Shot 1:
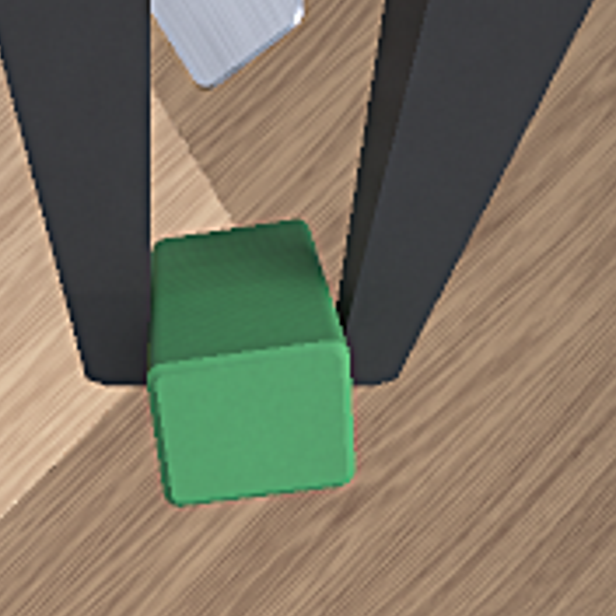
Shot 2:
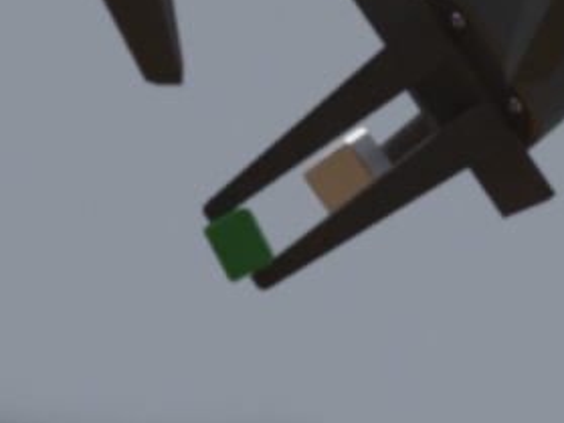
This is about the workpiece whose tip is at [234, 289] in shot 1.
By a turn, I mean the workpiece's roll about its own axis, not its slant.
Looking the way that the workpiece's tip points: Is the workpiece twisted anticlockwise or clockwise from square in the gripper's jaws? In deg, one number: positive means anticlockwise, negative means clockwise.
+8.4
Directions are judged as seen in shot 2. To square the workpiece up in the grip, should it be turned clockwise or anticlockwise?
anticlockwise
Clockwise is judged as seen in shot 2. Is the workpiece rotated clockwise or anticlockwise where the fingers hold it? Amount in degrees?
clockwise, 8.4°
